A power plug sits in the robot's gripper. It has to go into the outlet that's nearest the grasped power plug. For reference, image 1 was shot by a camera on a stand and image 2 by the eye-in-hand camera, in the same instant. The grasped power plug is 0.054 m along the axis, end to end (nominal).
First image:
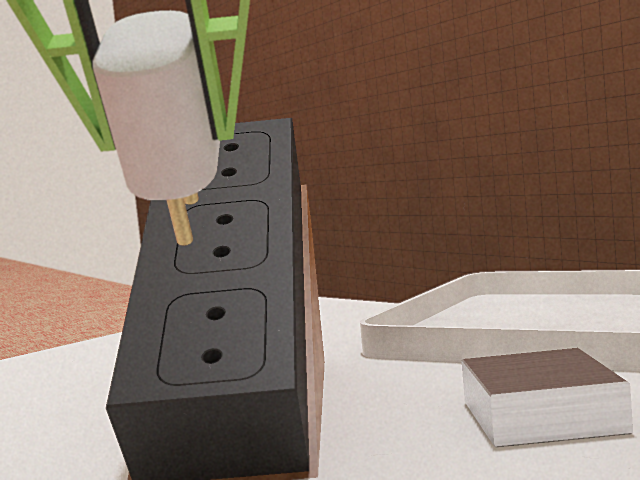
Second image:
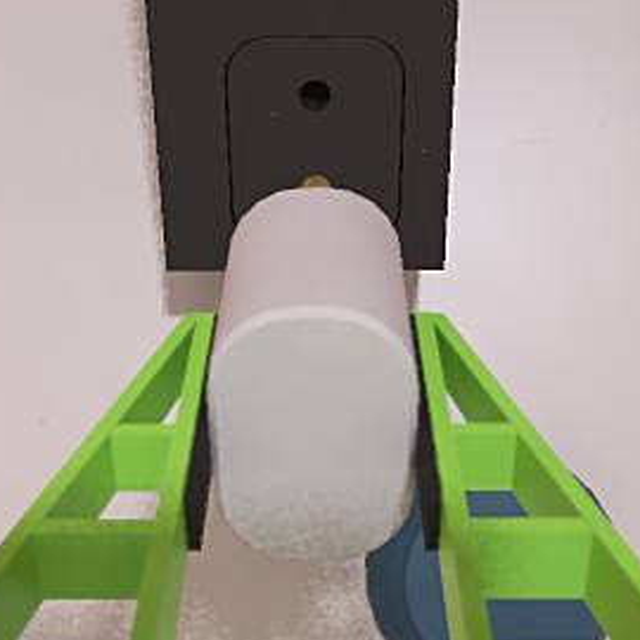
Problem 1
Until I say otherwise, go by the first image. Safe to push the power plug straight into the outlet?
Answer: Yes. It's lined up and straight, so guide it straight in.
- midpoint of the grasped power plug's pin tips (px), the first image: (188, 220)
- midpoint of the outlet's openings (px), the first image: (213, 334)
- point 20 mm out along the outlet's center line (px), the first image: (202, 285)
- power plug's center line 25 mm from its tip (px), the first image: (170, 144)
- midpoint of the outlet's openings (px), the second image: (315, 146)
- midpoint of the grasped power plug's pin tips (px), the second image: (316, 246)
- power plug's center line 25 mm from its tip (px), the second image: (315, 323)
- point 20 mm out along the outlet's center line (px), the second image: (314, 185)
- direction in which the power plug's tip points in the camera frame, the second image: [0.01, -0.50, 0.87]
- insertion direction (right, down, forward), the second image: [0.01, -0.50, 0.87]
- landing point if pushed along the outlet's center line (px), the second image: (317, 148)
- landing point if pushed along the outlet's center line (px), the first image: (215, 334)

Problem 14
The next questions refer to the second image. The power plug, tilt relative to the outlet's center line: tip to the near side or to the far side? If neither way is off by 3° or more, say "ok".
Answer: ok
